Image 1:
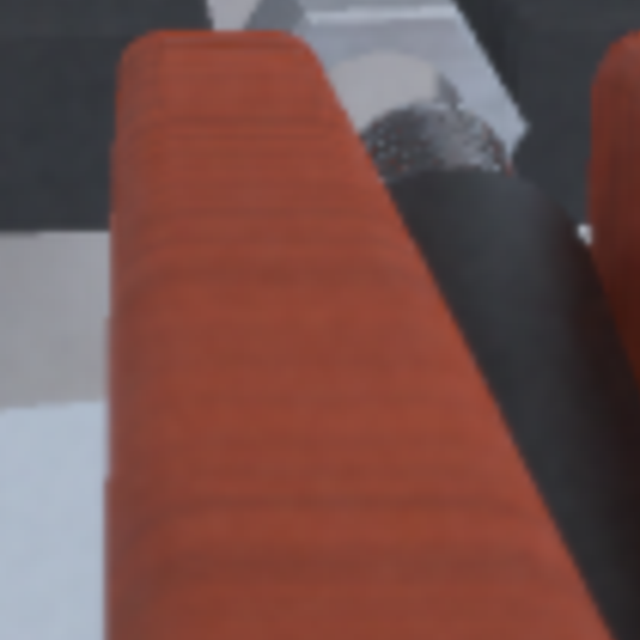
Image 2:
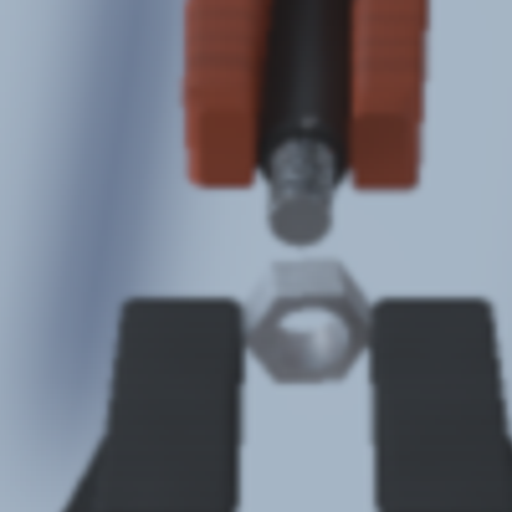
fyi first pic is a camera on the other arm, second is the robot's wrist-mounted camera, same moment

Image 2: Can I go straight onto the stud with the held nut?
Not yet. Tilt the held nut's tail end 7° left, pivoting on its leading end. Shift the held nut 1 mm left and 2 mm closer to the camera. Then slide it straight on.
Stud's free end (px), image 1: (425, 178)
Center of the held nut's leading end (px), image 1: (379, 137)
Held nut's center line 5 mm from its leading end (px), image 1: (350, 87)
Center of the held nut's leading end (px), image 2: (304, 302)
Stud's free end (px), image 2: (299, 222)
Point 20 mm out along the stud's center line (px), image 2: (291, 369)
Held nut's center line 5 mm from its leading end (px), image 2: (309, 339)
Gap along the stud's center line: 9 mm
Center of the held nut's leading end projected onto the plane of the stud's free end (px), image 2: (307, 241)
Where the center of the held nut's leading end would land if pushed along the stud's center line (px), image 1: (403, 233)
